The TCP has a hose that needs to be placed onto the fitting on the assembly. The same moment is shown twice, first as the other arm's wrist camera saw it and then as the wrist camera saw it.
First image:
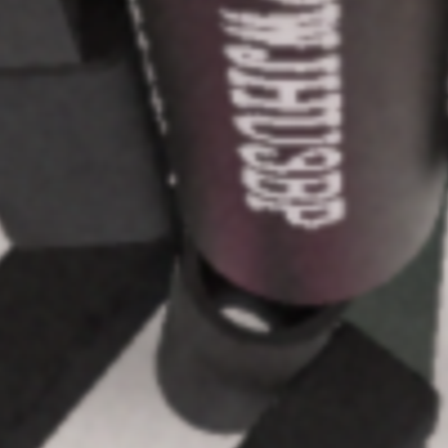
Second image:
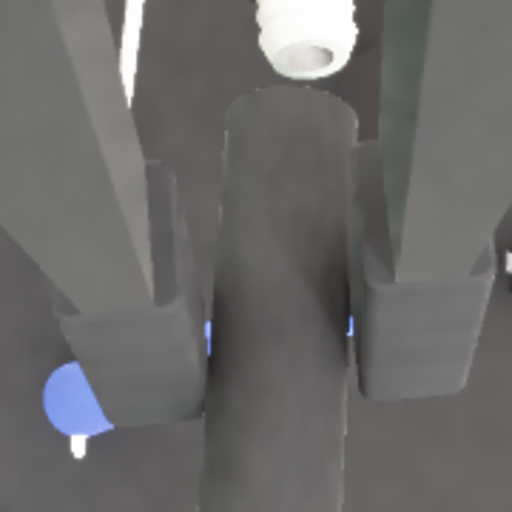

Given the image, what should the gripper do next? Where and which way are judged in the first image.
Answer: Tilt the hose's tail end 6 degrees right and 6 degrees towards the camera, pivoting on its leading end. Move the hose 3.4 mm right. Then guide it straight on.
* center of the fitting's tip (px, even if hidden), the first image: (313,229)
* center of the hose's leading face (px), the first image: (271,258)
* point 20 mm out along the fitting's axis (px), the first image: (317,301)
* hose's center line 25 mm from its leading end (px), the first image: (247,314)
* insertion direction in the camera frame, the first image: [-0.02, -0.32, -0.95]
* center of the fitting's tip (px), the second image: (310,59)
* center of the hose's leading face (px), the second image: (292,116)
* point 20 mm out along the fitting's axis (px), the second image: (329,222)
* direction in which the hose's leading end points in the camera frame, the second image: [0.05, -0.94, 0.34]
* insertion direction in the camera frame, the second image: [-0.10, -0.94, 0.33]
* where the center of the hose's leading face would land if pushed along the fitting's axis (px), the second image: (285,52)
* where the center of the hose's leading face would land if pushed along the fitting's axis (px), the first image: (267,227)
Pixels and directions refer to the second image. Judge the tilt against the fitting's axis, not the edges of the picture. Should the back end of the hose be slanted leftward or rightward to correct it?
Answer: It should be slanted rightward.
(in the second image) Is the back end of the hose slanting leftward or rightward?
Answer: It slants leftward.
